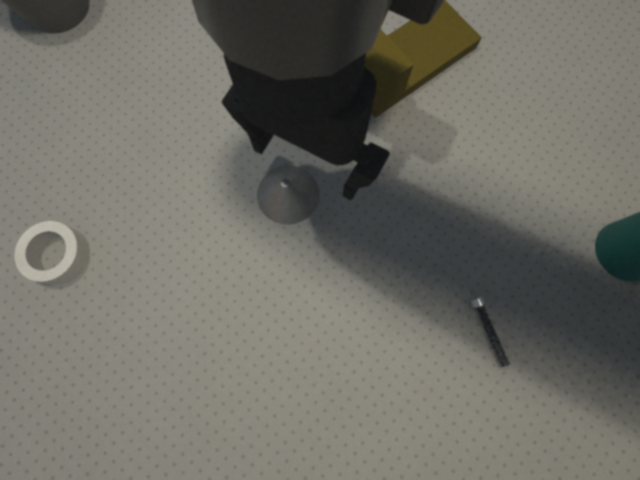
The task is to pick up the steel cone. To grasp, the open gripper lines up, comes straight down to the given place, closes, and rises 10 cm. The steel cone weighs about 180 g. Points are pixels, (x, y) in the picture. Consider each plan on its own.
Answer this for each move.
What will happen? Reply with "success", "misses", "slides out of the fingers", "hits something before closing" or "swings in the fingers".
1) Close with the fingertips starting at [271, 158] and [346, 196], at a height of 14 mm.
slides out of the fingers
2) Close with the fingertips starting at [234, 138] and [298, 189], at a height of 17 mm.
hits something before closing
